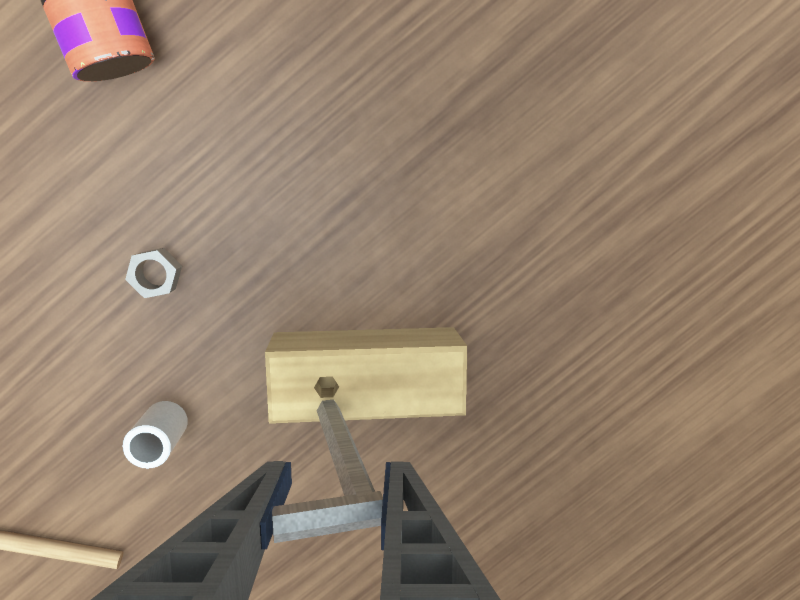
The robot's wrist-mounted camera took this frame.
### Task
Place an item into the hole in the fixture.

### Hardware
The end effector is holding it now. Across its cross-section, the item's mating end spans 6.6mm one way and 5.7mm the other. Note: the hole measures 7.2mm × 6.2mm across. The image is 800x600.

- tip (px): [327, 408]
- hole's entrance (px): [326, 387]
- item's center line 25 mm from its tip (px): [342, 448]
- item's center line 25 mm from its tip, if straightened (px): [325, 448]
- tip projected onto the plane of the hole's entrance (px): [327, 408]

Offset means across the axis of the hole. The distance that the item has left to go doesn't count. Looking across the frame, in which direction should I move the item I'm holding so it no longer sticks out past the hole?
To the left.

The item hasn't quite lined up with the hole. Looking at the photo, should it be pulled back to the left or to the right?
It should be pulled back to the left.

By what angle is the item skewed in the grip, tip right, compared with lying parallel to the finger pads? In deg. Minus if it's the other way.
-16

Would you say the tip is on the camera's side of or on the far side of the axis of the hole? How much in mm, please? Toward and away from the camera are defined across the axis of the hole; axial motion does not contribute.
6.2 mm to the far side
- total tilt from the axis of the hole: 10 deg
